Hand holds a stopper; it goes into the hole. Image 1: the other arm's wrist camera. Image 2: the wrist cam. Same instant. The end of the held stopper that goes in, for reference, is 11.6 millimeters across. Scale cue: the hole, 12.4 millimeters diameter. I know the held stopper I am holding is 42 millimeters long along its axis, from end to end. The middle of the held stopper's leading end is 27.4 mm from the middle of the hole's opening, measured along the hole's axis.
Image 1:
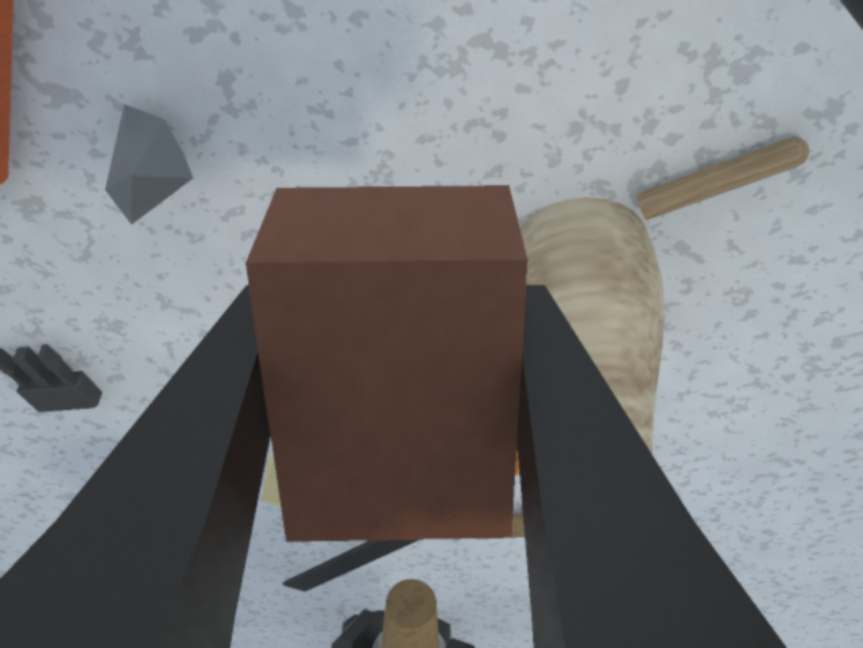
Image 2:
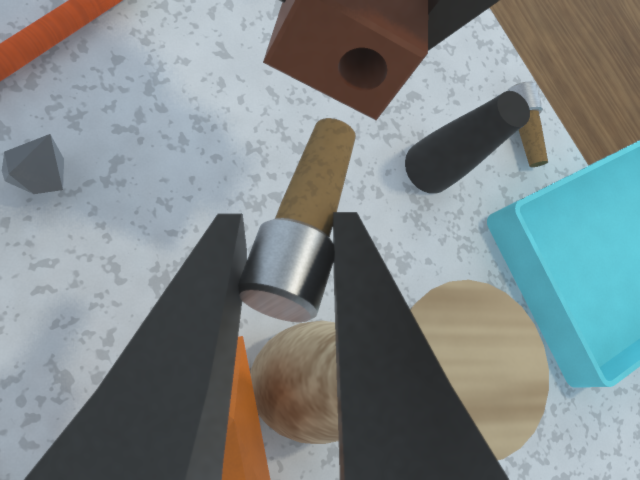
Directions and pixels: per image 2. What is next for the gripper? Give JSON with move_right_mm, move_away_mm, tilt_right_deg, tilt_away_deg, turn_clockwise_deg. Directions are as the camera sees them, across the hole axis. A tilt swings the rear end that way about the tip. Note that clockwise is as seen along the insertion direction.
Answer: {"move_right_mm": 4.2, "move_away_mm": 1.4, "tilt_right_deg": 8, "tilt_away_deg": -15, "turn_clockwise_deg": 0}
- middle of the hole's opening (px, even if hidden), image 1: [434, 491]
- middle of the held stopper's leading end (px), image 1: [411, 603]
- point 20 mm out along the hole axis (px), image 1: [435, 575]
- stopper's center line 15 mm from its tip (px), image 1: [410, 634]
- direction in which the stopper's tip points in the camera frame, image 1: [0.04, -0.66, -0.75]
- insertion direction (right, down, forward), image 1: [0.00, -0.85, -0.52]
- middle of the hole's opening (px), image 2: [362, 69]
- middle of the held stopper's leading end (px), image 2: [335, 132]
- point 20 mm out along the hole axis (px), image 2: [356, 119]
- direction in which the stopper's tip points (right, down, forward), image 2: [0.28, -0.86, 0.42]
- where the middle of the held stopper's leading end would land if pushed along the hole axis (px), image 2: [346, 62]
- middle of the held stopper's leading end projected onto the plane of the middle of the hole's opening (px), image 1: [407, 490]

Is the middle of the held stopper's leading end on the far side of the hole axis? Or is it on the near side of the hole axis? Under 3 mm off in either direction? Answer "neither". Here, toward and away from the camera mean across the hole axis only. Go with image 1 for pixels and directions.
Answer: neither
